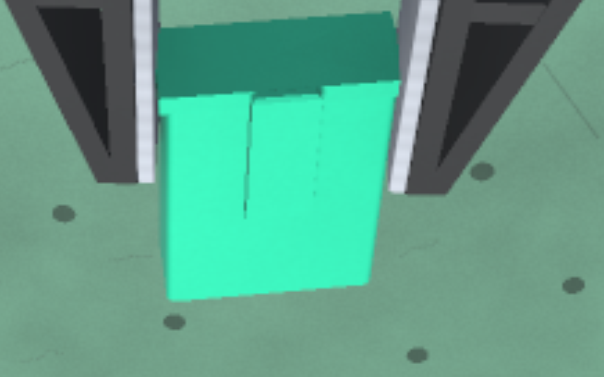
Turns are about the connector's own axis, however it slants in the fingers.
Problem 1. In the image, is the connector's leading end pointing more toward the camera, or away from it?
away
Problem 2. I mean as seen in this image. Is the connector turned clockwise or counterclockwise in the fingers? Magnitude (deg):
counterclockwise, 9°
